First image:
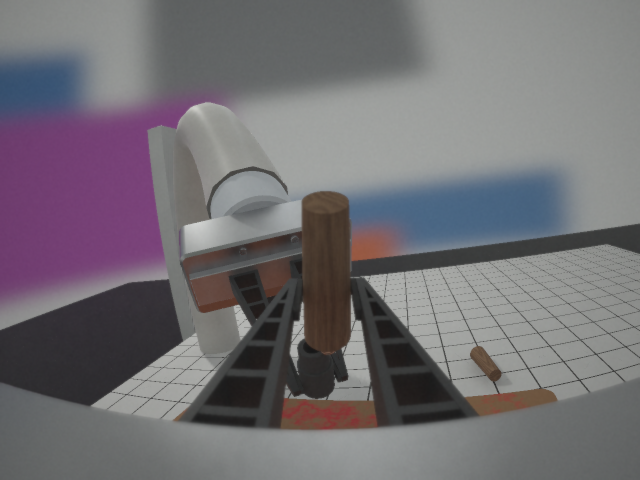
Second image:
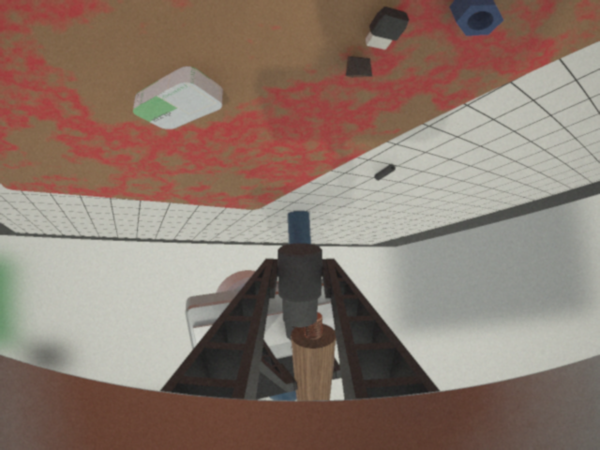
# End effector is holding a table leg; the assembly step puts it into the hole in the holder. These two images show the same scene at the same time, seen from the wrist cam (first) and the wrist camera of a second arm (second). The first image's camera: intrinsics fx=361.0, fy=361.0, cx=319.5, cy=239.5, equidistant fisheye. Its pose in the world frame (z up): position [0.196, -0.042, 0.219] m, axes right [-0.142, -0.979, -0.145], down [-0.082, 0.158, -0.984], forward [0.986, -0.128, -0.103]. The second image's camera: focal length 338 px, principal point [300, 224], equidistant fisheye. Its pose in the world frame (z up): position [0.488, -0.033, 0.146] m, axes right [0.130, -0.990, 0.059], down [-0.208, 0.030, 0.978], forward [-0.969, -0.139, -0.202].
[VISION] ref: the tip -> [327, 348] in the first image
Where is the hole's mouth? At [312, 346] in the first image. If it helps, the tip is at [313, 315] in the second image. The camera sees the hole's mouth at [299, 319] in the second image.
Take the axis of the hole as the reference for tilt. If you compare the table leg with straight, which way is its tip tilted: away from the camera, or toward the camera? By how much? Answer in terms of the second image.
Toward the camera, 5.1 degrees
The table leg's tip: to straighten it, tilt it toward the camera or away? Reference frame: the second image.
Away, by 5.1°.
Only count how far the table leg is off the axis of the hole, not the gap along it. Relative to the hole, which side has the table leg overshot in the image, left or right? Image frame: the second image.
Right
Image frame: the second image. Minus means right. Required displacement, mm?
5.6 mm
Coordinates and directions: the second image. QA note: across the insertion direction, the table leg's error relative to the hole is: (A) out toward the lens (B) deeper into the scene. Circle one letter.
B
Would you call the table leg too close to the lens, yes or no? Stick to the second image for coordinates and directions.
No
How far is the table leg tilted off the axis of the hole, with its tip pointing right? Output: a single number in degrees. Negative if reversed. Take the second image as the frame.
-1.1
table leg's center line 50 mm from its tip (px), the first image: [326, 259]
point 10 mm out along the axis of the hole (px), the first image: [310, 330]
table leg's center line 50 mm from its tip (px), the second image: [313, 396]
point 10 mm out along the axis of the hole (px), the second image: [299, 339]
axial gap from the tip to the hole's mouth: 0.8 mm
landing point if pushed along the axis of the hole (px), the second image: [313, 314]
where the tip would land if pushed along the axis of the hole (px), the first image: [327, 349]
